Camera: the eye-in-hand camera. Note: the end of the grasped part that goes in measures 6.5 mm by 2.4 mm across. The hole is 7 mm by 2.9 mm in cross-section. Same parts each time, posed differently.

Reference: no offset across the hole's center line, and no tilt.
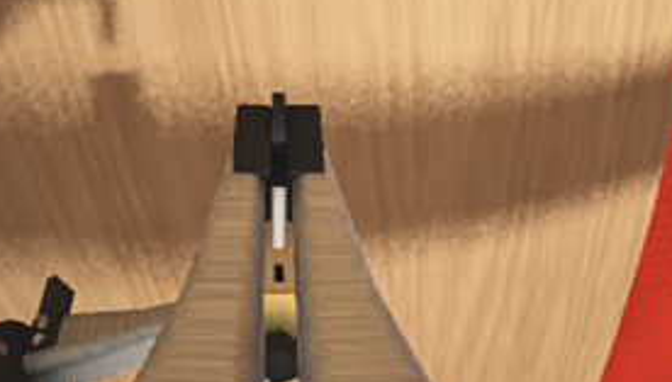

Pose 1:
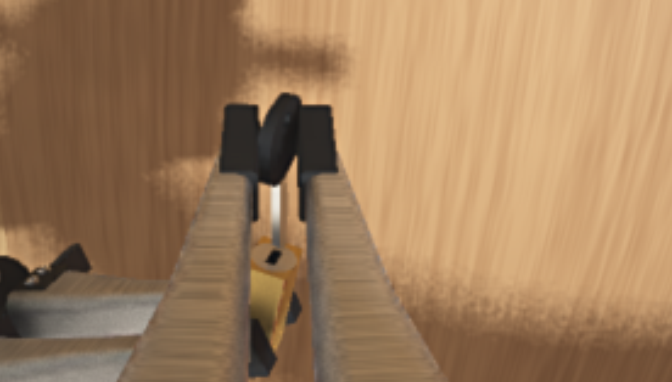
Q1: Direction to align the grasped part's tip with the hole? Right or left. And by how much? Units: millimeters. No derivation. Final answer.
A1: Left, 1.1 mm
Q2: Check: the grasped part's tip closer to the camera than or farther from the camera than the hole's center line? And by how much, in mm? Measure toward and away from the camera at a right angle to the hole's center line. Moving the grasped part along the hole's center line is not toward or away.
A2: Farther, 5.0 mm
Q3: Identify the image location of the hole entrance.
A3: (273, 257)
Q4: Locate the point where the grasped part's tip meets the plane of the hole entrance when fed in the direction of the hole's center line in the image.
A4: (280, 247)
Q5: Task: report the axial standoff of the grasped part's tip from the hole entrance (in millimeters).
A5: 0.8 mm

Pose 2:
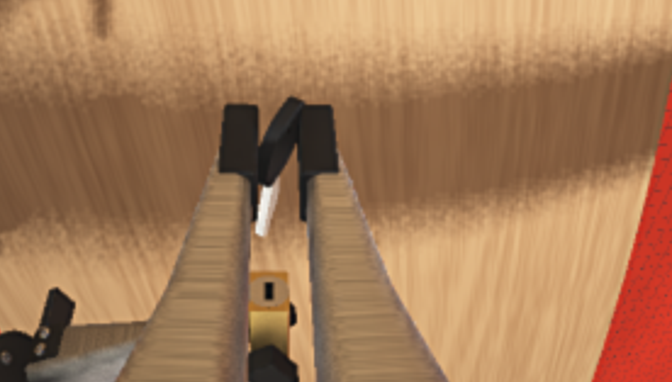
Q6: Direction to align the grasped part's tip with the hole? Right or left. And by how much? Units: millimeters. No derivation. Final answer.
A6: Right, 1.3 mm
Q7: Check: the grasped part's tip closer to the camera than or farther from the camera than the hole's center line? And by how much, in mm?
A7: Farther, 0.3 mm
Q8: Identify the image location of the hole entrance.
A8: (268, 291)
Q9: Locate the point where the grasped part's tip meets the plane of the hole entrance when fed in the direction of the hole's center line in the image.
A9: (264, 290)
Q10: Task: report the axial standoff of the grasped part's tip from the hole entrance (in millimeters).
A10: 24.8 mm

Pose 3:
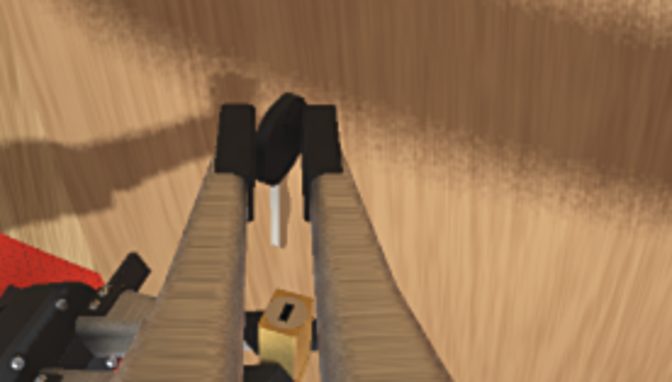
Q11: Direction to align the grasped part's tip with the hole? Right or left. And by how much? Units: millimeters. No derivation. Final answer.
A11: Right, 1.8 mm
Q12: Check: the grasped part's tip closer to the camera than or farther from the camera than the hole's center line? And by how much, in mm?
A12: Farther, 1.3 mm
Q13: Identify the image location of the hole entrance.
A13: (286, 312)
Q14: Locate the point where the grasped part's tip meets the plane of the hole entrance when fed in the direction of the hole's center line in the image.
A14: (280, 308)
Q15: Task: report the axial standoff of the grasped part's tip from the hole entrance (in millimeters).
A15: 28.3 mm
